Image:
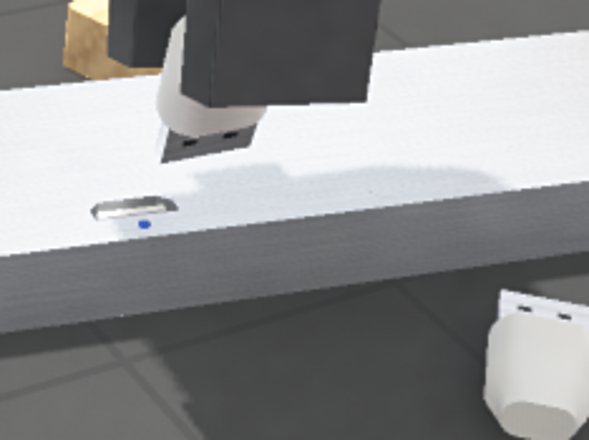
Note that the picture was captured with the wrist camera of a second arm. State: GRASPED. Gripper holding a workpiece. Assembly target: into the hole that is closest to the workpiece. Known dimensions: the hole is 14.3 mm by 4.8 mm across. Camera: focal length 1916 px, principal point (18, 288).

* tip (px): (199, 144)
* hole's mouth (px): (132, 207)
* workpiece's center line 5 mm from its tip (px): (205, 123)
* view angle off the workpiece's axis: 38 degrees
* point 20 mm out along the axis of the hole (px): (146, 98)
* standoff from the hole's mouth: 23.2 mm
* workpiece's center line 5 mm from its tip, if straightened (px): (204, 115)
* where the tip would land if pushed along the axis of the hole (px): (180, 274)

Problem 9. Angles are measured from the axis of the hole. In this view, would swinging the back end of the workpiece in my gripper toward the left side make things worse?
No

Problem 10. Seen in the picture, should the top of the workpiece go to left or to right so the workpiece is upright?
left

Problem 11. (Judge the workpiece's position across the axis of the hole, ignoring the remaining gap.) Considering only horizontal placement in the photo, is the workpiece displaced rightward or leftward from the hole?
It's displaced rightward.

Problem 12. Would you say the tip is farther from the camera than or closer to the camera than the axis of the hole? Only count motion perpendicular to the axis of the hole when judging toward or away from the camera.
closer

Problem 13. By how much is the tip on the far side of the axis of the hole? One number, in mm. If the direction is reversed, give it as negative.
-16.4

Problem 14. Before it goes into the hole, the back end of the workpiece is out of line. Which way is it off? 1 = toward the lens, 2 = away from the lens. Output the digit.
1

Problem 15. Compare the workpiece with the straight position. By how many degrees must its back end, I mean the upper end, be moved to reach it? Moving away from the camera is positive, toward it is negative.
+20°

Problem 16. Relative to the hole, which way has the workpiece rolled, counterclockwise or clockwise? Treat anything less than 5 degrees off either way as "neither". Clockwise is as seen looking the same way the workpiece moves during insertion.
neither
